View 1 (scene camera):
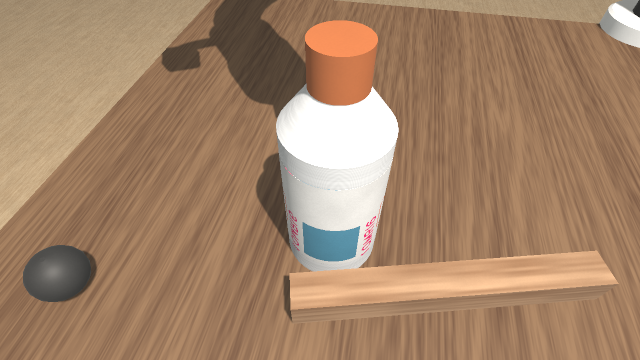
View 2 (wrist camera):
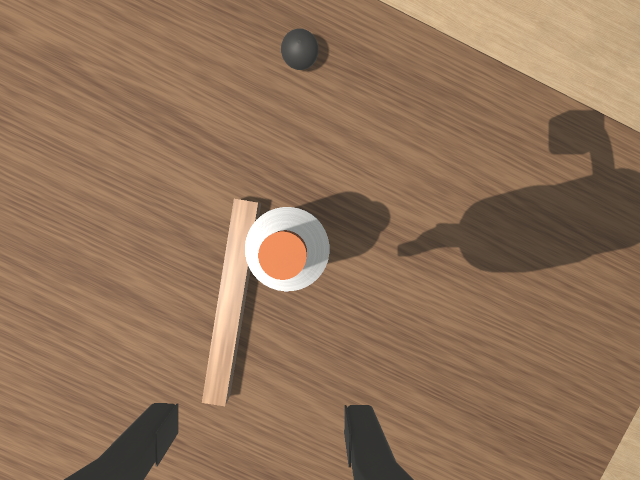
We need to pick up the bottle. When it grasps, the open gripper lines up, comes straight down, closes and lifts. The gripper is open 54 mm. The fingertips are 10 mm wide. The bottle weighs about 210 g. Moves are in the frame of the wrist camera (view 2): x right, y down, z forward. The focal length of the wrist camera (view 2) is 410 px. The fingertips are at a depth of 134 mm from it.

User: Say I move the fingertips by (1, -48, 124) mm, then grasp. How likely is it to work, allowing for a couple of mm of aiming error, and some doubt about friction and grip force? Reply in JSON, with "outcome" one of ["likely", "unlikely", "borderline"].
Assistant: {"outcome": "likely"}

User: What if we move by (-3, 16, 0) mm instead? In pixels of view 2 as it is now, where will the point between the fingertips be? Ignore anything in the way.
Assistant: (252, 469)

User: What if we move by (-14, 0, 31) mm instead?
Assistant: (236, 385)

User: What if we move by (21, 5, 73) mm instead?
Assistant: (324, 365)

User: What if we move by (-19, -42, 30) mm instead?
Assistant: (224, 280)

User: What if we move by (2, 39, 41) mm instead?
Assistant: (278, 469)

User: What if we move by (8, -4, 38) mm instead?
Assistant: (293, 369)

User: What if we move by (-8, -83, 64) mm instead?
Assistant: (264, 189)
